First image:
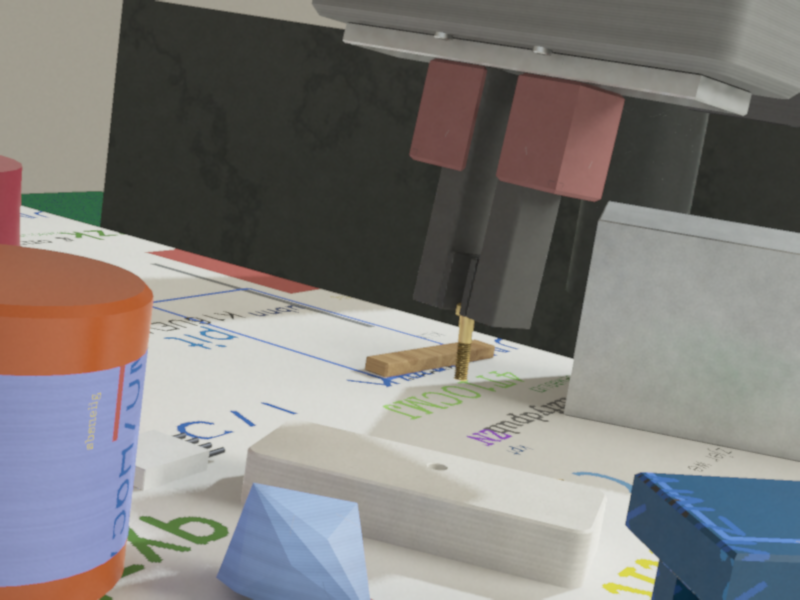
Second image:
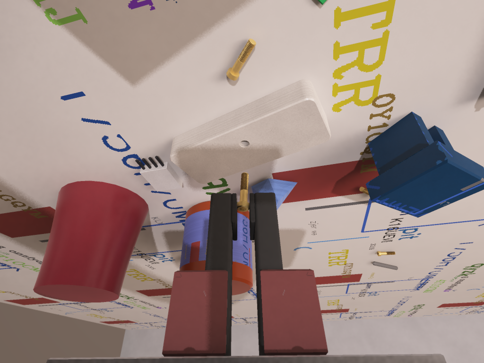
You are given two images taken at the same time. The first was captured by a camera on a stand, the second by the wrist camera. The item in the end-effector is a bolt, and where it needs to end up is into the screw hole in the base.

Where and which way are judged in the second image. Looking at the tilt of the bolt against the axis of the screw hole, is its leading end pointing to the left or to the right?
right
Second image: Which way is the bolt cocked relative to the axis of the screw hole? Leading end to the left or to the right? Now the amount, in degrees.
right, 4°
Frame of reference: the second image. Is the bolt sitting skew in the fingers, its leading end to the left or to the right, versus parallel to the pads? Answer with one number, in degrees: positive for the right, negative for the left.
+4
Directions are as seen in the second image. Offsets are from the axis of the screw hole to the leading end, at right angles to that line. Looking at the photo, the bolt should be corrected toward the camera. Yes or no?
No
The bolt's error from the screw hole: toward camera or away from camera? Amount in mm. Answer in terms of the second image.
Toward camera, 4 mm.
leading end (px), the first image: (460, 379)
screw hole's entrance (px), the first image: (437, 466)
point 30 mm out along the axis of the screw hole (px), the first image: (454, 362)
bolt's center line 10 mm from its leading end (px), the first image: (464, 343)
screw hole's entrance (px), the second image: (244, 144)
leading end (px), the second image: (245, 174)
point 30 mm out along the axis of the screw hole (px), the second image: (245, 186)
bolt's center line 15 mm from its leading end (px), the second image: (243, 198)
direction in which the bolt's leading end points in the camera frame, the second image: [0.05, -0.83, 0.56]
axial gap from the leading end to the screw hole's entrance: 25 mm
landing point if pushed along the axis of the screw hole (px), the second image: (244, 139)
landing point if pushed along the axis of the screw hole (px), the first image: (446, 464)
